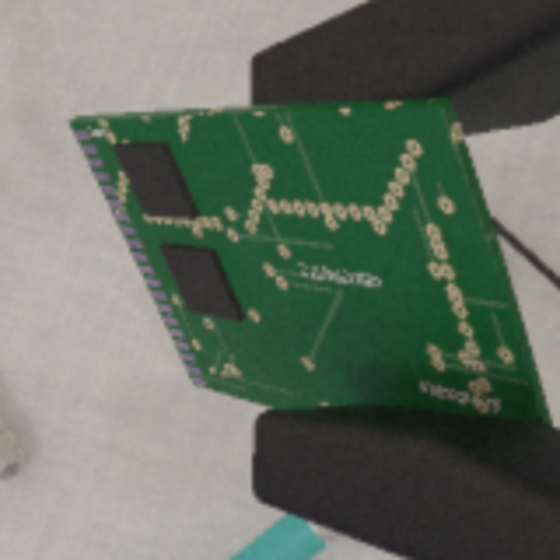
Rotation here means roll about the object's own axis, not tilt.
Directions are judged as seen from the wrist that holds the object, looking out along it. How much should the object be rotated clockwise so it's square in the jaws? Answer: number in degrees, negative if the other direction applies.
+32
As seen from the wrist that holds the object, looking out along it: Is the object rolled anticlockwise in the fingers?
Yes
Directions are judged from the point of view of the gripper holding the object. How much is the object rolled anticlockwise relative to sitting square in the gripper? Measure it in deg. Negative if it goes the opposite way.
+32
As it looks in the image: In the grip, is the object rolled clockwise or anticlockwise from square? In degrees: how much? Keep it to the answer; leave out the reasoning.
Anticlockwise, 32°
